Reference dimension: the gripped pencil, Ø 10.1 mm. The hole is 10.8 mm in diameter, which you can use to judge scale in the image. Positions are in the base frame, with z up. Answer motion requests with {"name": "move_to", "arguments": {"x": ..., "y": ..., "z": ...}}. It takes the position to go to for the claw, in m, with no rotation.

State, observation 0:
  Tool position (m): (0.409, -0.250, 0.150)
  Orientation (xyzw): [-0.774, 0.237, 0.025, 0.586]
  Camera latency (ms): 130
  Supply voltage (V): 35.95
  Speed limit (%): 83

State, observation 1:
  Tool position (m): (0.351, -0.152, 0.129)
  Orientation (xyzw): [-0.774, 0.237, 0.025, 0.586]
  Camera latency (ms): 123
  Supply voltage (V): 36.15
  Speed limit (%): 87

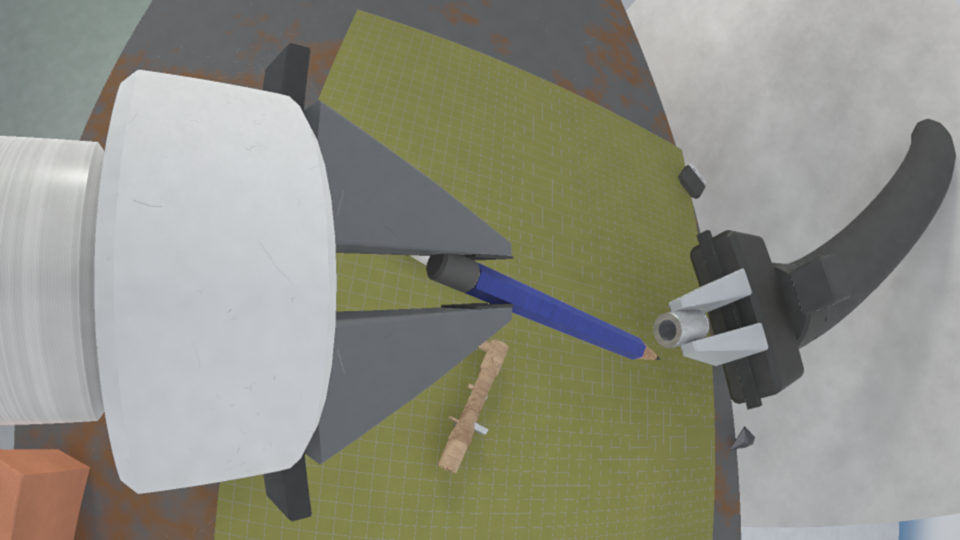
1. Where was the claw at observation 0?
(0.409, -0.250, 0.150)
